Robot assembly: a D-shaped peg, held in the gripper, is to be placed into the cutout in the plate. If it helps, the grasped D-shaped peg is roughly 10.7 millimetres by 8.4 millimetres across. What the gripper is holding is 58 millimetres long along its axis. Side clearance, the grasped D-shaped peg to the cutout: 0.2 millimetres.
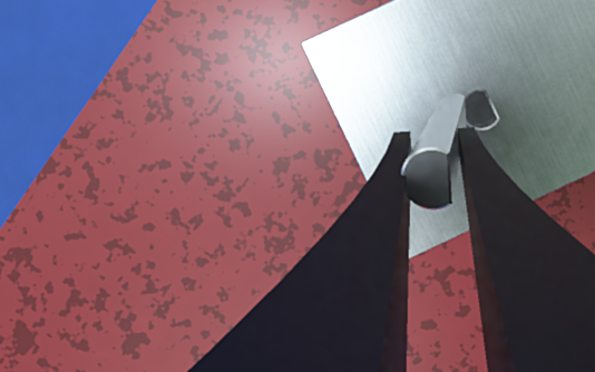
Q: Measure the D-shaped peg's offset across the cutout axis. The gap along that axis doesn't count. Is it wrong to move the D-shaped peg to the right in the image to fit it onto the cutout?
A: No
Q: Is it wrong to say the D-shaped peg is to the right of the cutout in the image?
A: Yes
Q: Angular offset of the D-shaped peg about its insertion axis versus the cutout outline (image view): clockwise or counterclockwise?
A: clockwise
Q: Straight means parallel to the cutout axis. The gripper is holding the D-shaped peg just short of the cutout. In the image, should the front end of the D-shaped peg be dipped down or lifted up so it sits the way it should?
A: down
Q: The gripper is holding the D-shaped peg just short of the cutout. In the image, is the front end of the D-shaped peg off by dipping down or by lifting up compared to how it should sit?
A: up
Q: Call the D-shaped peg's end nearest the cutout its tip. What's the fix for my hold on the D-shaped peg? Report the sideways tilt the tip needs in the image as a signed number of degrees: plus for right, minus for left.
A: -6°
